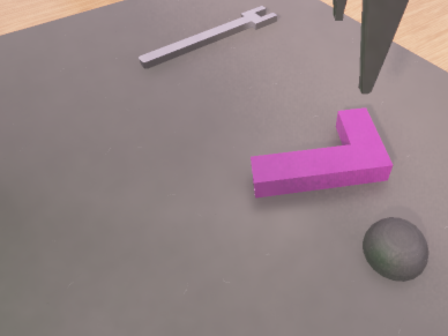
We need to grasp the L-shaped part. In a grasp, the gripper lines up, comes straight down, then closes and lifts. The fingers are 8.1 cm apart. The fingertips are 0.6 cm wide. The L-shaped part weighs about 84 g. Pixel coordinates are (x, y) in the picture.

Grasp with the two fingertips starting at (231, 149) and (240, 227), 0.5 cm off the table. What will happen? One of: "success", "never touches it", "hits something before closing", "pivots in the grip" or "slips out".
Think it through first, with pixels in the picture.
Way in: clear.
Between the pads: nothing. They close 1.1 cm to the side of it.
Answer: never touches it
